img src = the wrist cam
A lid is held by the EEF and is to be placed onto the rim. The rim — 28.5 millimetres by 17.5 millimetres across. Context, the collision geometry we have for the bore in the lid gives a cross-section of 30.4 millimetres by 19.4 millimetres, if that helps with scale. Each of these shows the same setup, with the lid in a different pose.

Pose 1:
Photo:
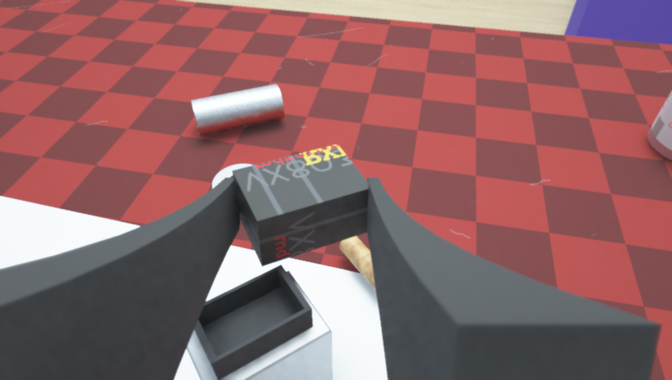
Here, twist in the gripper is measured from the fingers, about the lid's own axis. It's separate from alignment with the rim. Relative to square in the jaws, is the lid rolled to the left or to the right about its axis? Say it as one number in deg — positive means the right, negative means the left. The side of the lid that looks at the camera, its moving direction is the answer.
26

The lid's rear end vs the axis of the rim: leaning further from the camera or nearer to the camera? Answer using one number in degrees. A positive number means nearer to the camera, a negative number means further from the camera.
-3

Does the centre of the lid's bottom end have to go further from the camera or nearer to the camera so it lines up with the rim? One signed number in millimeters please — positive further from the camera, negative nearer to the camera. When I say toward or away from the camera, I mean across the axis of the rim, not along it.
-25.9

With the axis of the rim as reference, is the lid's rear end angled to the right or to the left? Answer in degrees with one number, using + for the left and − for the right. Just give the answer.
-3

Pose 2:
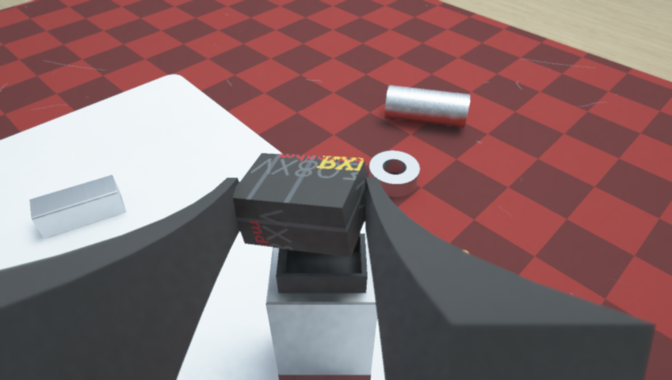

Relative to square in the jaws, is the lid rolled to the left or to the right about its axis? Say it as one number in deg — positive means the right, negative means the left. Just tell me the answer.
-18

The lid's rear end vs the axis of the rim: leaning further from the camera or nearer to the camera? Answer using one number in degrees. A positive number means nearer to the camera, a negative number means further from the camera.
-8

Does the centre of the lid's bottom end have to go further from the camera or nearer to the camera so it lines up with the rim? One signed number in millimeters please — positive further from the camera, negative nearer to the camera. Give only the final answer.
-1.5

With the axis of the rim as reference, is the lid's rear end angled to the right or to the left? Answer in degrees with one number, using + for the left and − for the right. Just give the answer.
8

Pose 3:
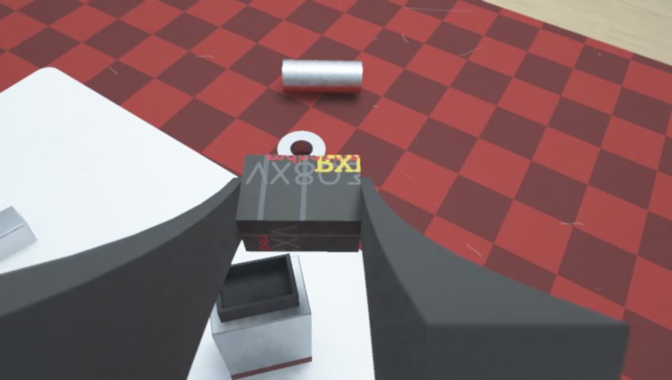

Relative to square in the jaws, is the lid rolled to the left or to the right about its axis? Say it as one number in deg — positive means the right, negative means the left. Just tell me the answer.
0

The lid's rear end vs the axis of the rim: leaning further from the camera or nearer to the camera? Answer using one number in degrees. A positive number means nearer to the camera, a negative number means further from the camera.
1

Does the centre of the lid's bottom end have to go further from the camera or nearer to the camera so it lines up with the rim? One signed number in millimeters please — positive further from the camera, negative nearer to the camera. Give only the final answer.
-2.6

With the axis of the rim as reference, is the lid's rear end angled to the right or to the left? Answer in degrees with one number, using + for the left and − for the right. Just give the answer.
2

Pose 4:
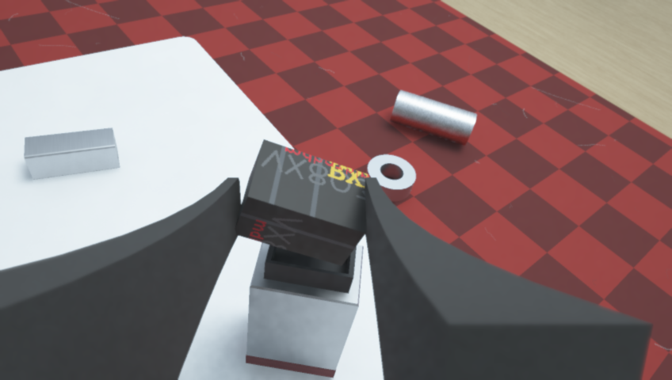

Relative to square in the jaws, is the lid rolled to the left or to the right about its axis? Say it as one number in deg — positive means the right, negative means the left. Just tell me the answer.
-5

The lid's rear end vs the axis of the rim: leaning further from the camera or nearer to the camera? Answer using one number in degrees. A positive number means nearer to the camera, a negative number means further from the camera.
2

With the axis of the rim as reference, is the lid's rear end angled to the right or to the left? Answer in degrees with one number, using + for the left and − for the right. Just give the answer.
-13

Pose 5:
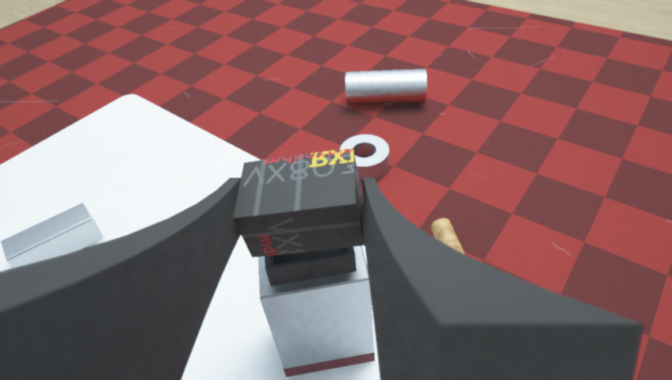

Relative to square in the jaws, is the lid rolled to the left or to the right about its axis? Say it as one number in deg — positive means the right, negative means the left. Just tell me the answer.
0

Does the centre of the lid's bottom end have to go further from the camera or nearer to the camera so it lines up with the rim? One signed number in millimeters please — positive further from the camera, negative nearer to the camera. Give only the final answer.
1.8

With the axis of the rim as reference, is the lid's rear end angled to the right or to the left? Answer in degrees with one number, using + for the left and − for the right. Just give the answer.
5

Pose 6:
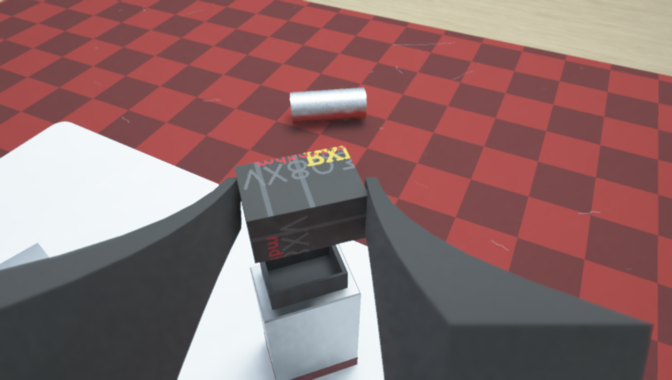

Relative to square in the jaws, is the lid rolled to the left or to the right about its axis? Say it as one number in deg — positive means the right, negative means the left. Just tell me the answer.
17

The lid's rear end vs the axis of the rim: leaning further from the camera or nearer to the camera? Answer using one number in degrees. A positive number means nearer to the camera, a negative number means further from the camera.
-1

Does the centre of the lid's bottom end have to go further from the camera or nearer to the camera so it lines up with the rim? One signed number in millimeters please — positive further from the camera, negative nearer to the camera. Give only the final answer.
5.4

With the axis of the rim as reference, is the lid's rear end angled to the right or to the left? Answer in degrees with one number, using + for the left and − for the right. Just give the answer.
0

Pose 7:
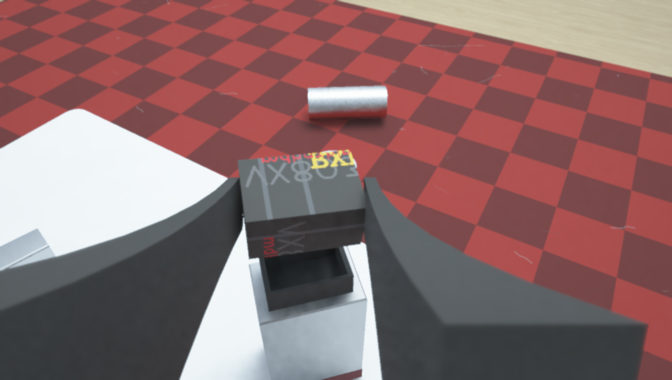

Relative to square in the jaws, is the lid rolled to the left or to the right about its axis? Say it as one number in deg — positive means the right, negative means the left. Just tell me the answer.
13

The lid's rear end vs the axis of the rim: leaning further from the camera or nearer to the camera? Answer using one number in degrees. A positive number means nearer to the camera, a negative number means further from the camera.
6

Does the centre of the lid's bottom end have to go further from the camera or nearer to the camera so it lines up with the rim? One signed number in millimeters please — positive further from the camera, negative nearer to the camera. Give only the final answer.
-3.8

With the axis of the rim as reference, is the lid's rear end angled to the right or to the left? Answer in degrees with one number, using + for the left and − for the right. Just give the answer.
-5

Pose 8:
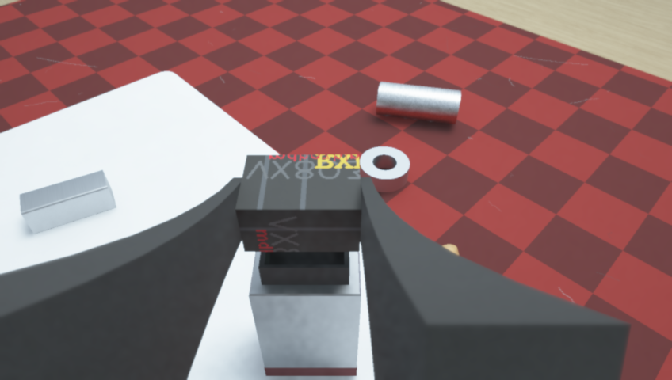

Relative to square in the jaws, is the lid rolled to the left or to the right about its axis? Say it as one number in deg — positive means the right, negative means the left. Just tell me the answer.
0

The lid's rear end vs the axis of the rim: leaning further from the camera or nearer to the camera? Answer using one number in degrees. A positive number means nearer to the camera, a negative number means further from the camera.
0

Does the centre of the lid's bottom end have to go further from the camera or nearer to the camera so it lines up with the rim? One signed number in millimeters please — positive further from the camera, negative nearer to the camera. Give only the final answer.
0.0

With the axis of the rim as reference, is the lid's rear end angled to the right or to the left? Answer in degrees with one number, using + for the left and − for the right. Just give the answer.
0
